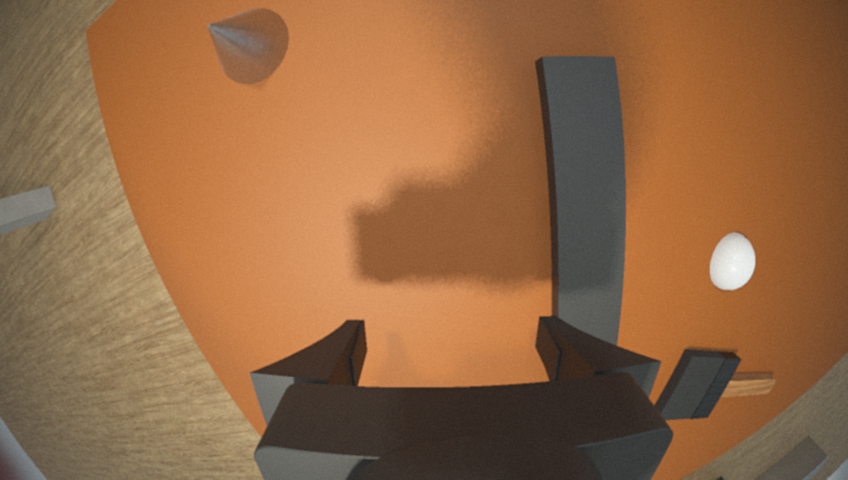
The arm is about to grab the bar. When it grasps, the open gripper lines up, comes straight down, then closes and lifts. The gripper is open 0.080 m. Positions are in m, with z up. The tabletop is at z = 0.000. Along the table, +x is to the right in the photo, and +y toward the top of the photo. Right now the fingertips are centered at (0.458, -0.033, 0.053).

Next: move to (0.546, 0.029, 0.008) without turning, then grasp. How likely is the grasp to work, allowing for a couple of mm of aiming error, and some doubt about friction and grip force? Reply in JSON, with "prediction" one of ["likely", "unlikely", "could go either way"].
{"prediction": "likely"}
